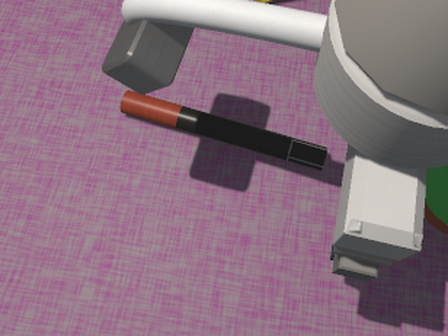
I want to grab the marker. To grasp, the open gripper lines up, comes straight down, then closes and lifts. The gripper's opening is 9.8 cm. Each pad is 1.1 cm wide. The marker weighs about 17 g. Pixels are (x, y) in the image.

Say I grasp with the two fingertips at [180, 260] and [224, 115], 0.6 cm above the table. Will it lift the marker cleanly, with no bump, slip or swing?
Yes.
